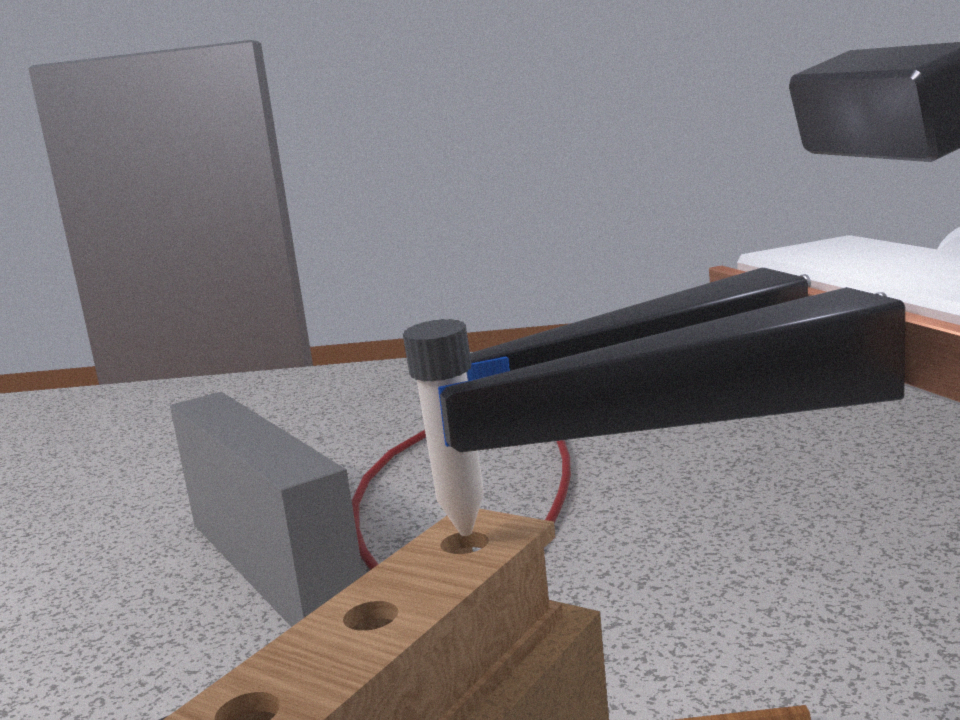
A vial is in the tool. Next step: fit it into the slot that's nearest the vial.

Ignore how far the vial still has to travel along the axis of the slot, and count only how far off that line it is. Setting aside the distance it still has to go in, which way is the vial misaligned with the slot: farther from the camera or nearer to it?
Nearer
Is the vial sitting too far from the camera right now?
No
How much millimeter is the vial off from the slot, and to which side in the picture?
0.8 mm to the right
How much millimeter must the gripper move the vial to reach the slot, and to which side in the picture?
0.8 mm to the left
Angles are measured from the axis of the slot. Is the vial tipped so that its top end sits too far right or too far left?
left
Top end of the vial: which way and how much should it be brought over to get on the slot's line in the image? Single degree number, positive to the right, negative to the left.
1.7°
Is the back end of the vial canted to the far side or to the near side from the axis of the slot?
Near side
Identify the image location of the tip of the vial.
x=466, y=532
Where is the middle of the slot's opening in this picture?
x=464, y=542
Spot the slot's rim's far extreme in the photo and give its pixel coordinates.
x=463, y=531
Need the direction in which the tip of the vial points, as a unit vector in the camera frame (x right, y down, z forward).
[0.13, 0.94, 0.33]
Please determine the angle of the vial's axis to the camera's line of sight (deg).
61.0 deg
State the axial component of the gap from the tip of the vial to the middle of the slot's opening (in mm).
3.3 mm
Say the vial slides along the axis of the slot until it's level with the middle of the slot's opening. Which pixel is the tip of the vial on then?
x=467, y=543
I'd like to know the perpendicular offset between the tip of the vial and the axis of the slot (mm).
1.3 mm
